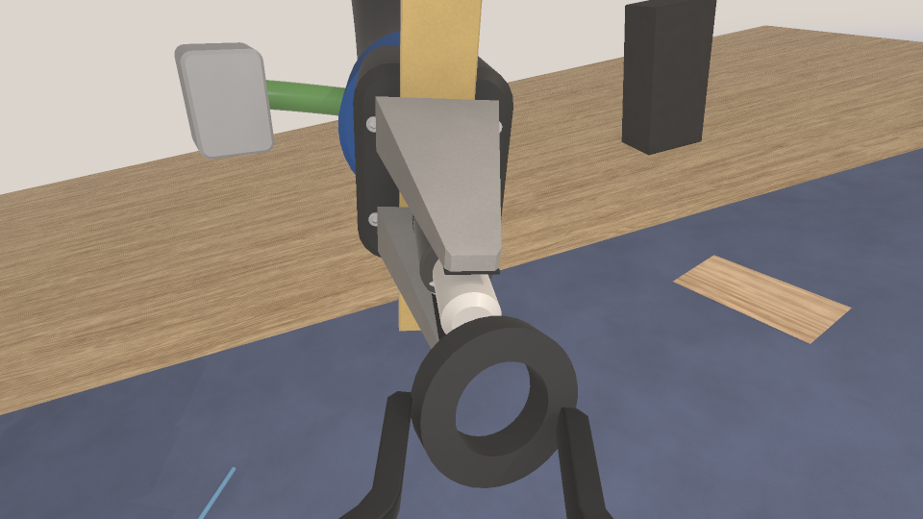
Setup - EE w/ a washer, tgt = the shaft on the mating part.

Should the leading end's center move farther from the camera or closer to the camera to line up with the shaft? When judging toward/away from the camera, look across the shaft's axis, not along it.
closer
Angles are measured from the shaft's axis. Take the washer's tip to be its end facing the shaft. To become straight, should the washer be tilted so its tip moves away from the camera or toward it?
It should be tilted so its tip moves toward the camera.
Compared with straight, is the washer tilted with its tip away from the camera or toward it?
It's tilted with its tip away from the camera.
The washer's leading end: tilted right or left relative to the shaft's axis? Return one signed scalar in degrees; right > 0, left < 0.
-16
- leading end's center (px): [487, 392]
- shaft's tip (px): [472, 324]
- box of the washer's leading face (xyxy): [410, 315, 557, 465]
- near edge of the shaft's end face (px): [468, 307]
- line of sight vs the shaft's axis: 36°
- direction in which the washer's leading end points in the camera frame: [-0.34, -0.20, 0.92]
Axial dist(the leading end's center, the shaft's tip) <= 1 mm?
no
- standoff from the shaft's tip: 12 mm
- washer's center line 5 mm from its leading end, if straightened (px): [492, 412]
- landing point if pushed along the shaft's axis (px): [476, 351]
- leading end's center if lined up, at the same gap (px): [483, 363]
